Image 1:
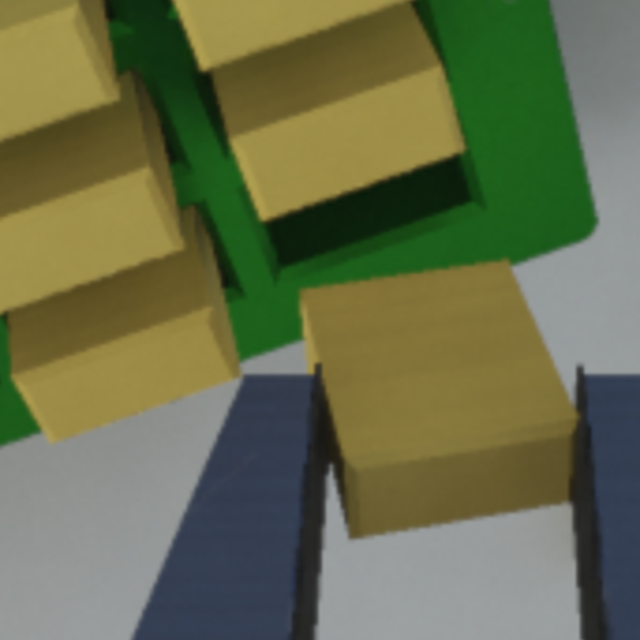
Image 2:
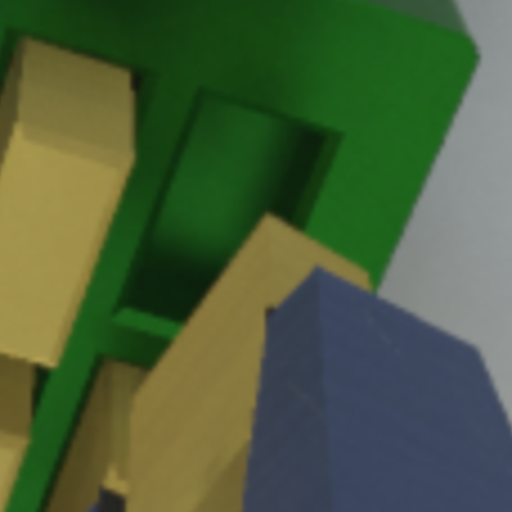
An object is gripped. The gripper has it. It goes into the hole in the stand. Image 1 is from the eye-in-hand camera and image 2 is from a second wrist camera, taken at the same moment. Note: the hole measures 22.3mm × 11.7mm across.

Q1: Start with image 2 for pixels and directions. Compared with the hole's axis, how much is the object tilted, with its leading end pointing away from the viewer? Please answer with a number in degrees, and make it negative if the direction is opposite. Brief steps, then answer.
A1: If it were straight, the object would be seen about 30° from end-on
It's seen about 30° from end-on
Its tail end leans 30 - 30 = 0°
Answer: 0

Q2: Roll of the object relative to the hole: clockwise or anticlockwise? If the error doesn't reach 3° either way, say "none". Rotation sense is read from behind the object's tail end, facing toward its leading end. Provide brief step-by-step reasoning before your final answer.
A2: Across its leading end, its midline runs from (207, 308) to (287, 354)
Matched to the hole, that would run from (202, 317) to (292, 345)
So it's rolled about 13° clockwise
Answer: Clockwise

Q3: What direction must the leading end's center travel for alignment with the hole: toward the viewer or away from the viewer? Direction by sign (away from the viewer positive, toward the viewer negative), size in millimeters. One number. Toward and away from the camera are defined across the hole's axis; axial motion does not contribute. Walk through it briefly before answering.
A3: Image 2: leading end at (247, 331), hole at (224, 228)
Image 1: leading end at (404, 310), hole at (365, 200)
Let g be the gap along the axis, d the offset away from image 2's camera, and s the offset to the right in image 2
s ≈ 0.8 mm
In image 2 it looks 8.6 mm out along the axis: 0.45 g + 0.89 d = 8.6
In image 1 it looks -0.2 mm across the axis (right is positive): -0.9 d + 0.43 s = -0.2
Solving: g = 17.9 mm, d = 0.6 mm
Answer: -0.6

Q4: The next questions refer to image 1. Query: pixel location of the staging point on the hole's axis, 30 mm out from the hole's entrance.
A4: (432, 378)

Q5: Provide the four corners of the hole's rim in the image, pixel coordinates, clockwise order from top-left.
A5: (249, 192), (451, 122), (475, 207), (282, 275)

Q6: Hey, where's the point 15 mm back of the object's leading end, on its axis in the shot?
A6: (437, 405)

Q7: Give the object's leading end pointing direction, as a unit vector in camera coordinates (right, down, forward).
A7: [-0.21, -0.57, 0.79]

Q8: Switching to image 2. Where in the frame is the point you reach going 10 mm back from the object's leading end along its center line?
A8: (250, 395)

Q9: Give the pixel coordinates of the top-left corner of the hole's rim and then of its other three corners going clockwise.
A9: (206, 101), (328, 140), (242, 348), (124, 313)

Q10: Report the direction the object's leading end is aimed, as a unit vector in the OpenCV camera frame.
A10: [-0.02, -0.47, 0.88]

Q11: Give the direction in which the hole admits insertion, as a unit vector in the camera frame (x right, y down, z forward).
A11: [-0.06, -0.47, 0.88]

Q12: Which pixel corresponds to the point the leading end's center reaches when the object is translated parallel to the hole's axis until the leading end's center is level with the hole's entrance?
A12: (234, 233)

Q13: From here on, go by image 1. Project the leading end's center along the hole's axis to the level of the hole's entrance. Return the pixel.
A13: (366, 208)

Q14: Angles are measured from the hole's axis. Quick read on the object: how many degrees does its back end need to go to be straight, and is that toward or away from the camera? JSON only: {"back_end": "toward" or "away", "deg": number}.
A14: {"back_end": "away", "deg": 2}

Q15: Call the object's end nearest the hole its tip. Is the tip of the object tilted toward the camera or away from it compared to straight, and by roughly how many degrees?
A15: Away from the camera, 2°
